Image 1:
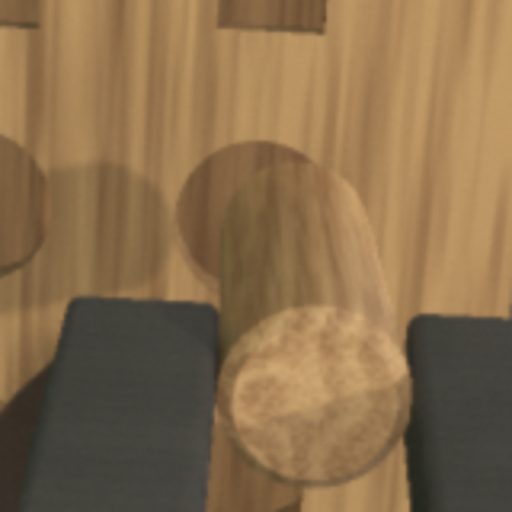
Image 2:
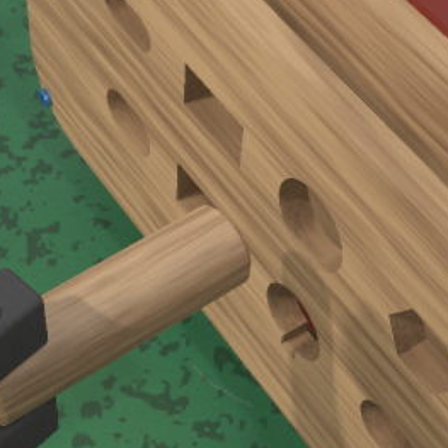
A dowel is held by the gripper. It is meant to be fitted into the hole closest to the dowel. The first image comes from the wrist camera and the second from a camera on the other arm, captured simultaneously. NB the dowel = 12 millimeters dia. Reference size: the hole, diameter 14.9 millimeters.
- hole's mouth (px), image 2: [309, 225]
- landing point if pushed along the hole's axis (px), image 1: [292, 201]
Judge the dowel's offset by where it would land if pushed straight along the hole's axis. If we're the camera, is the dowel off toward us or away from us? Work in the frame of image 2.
toward us
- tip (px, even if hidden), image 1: [294, 231]
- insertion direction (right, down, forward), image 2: [0.84, -0.42, 0.36]
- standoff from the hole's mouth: 13 mm
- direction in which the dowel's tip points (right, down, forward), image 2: [0.80, -0.44, 0.41]
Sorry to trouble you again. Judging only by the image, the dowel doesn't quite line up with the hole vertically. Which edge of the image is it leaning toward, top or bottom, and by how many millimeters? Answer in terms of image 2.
Top, 3 mm
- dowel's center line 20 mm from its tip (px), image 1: [303, 305]
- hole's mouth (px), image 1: [256, 223]
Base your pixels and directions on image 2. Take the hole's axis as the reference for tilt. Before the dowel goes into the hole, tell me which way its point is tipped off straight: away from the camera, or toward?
Away
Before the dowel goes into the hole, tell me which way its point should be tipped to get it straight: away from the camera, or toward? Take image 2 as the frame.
Toward
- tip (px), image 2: [228, 241]
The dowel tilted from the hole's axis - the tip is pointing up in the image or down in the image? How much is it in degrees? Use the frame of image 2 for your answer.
2 degrees up
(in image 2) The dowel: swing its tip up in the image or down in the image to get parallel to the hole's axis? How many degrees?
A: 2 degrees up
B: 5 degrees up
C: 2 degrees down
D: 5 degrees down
C
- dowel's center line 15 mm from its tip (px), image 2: [138, 293]
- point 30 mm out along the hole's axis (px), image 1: [253, 306]
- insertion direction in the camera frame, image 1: [0.05, -0.33, 0.94]
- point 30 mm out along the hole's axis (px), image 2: [128, 322]
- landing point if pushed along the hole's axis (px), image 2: [302, 202]
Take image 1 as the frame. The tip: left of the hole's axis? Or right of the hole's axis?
right
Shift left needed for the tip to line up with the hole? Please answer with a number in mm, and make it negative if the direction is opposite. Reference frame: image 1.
3
